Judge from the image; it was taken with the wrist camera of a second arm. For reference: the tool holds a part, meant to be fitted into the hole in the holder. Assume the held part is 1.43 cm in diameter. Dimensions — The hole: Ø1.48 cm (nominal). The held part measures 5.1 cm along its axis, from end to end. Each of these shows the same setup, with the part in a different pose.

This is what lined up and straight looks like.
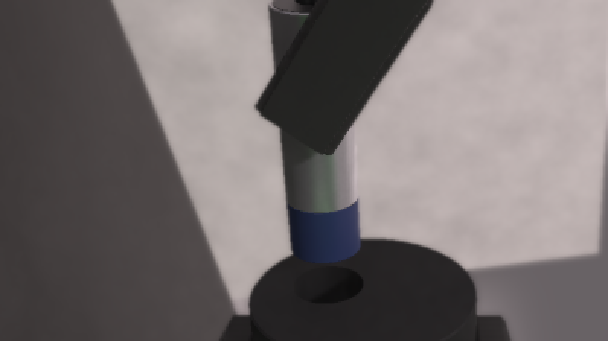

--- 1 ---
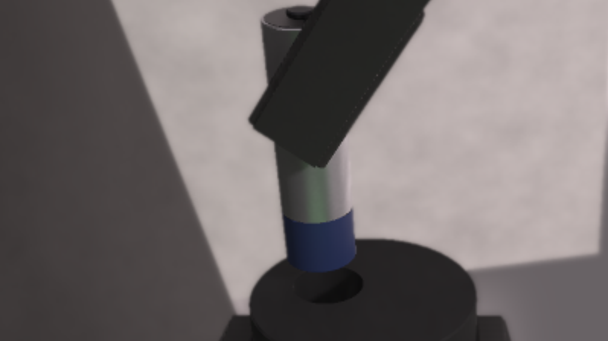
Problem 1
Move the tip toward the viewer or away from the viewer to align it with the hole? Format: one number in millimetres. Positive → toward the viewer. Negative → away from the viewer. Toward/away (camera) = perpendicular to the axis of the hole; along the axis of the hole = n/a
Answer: +1.2
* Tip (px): [321, 255]
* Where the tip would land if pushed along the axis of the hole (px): [323, 281]

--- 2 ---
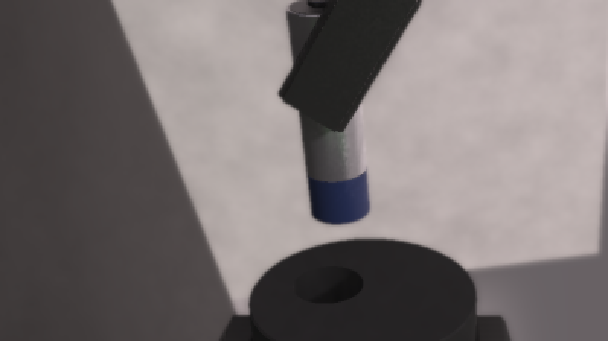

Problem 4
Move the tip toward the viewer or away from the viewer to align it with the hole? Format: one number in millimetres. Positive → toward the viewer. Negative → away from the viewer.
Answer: +32.1
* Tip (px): [340, 211]
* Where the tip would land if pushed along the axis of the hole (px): [341, 213]

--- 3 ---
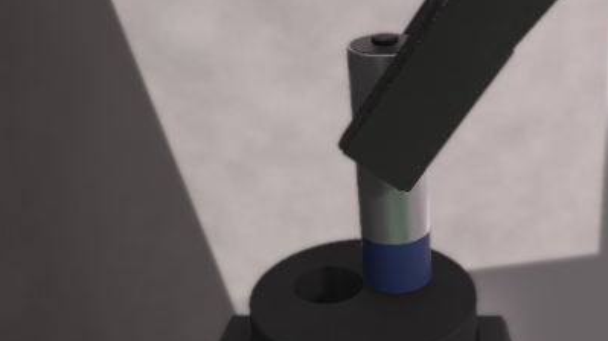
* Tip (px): [398, 277]
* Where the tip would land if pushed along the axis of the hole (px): [398, 281]

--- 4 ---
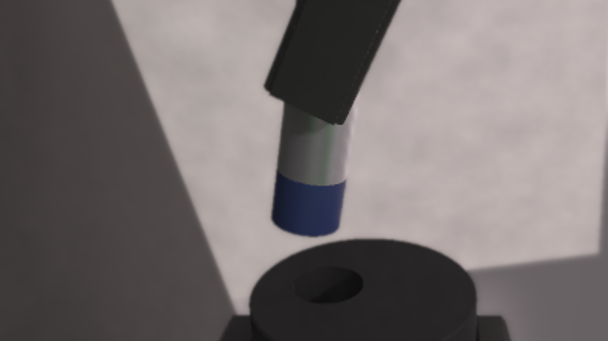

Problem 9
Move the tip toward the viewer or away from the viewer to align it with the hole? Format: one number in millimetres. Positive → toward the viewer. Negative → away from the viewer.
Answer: +5.5
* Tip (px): [305, 222]
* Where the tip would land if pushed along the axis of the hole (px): [309, 272]

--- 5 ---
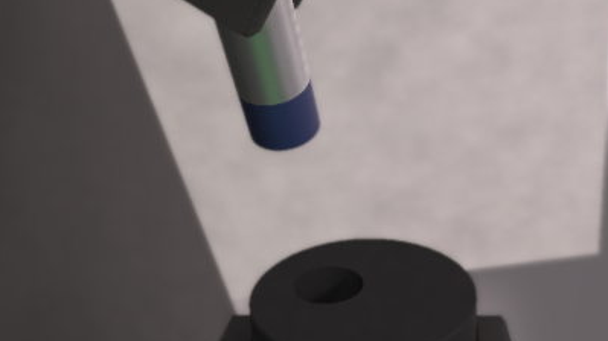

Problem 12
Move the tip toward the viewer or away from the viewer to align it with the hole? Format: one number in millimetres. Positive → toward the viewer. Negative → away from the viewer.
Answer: +10.6
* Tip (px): [285, 129]
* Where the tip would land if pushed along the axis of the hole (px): [297, 261]

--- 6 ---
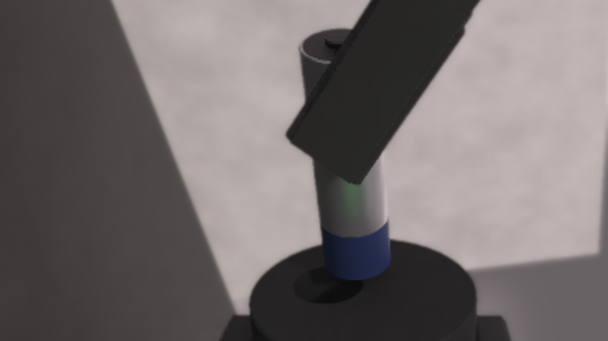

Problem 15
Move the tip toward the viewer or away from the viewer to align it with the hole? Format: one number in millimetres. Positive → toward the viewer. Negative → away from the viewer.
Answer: +5.1
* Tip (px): [357, 260]
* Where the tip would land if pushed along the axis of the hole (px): [358, 270]

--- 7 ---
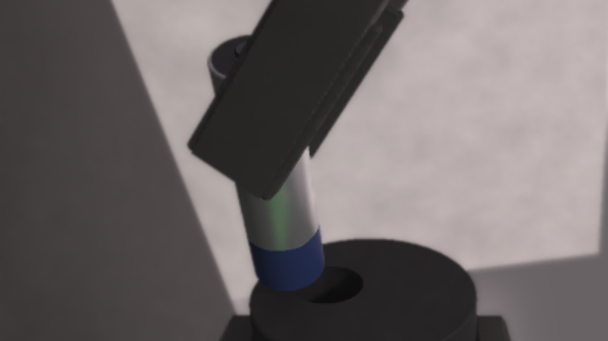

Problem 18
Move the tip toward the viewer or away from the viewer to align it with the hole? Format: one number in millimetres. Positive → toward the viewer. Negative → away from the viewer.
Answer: -1.5
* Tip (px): [289, 266]
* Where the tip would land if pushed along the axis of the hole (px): [292, 291]
